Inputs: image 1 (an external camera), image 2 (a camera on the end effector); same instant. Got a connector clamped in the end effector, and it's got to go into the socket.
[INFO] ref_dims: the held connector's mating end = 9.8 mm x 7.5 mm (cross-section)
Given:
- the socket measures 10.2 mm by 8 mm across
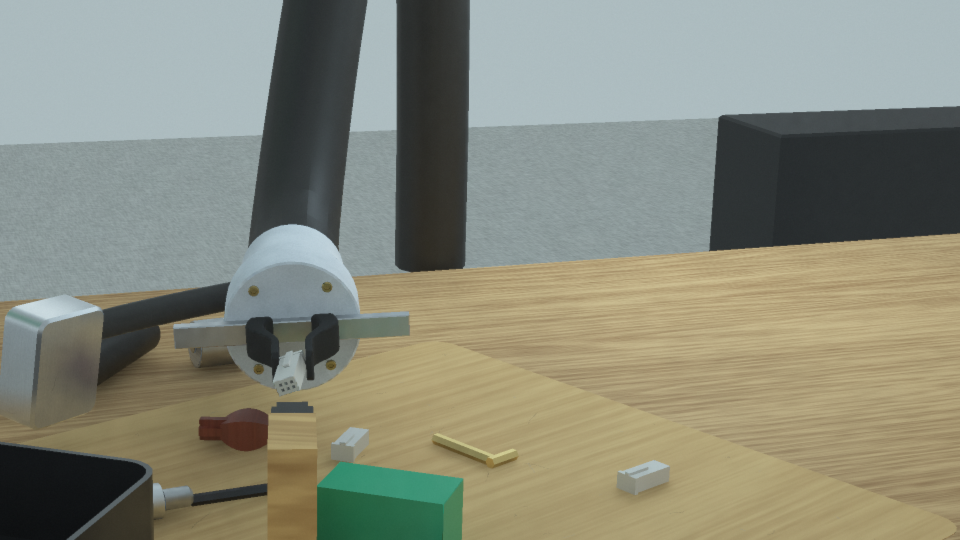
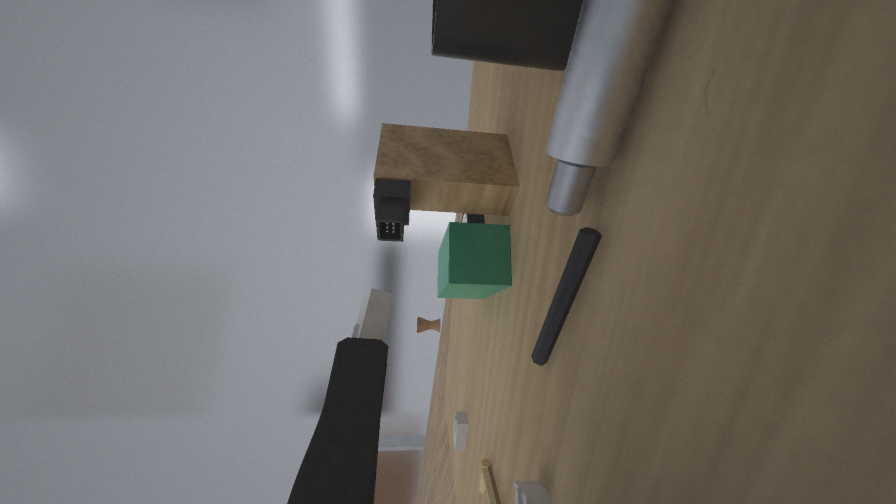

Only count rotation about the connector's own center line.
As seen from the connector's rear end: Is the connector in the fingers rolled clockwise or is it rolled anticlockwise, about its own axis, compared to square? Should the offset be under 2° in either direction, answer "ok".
Clockwise
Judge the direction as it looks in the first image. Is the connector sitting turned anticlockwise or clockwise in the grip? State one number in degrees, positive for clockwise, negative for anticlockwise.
-19
